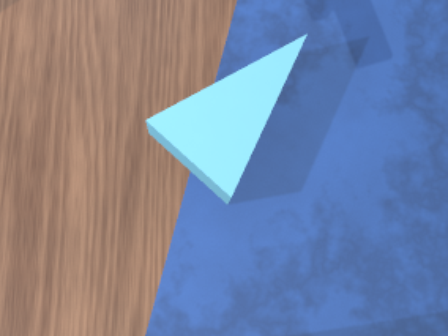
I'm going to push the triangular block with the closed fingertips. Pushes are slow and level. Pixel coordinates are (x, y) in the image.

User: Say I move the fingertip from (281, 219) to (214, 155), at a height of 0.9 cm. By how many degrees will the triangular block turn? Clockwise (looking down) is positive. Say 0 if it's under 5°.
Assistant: 30
